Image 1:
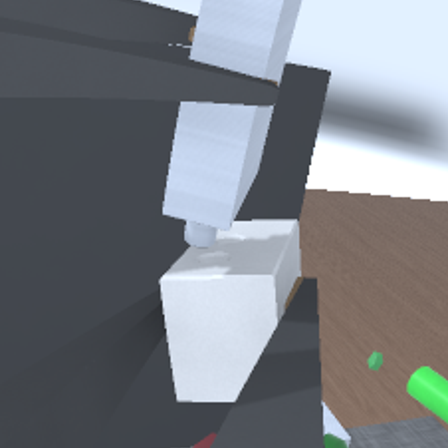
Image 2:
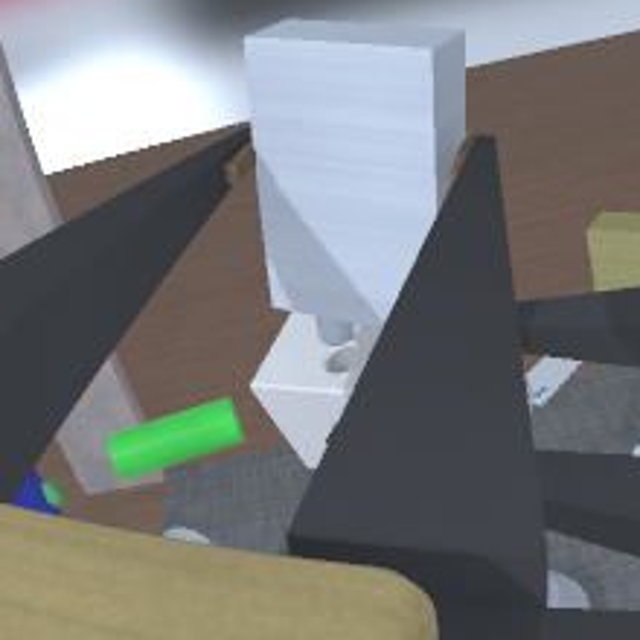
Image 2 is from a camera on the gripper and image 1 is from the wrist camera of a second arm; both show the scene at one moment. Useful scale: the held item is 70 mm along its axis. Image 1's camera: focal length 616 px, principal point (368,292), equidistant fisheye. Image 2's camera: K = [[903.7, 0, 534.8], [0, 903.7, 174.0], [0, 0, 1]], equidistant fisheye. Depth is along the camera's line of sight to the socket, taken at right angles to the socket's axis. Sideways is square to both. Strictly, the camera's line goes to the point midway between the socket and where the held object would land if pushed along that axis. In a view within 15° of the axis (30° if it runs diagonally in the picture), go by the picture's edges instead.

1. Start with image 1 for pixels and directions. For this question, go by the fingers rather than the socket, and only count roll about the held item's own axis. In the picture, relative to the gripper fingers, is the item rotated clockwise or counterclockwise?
It's rotated clockwise.
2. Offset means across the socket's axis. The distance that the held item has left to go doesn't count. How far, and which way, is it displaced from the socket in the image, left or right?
3 mm left
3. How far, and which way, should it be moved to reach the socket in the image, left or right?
3 mm right
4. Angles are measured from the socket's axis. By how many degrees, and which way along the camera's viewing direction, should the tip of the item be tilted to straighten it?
16° toward the camera
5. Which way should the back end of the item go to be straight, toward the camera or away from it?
Away from the camera, by 16°.
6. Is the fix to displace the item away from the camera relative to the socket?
Yes
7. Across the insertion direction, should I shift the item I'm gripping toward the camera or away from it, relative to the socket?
I should shift it away from the camera.
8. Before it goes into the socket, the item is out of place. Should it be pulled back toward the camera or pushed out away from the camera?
Pushed out
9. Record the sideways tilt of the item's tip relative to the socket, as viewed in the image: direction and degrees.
Left, 14°
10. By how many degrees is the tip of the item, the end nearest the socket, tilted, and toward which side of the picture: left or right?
14° to the left
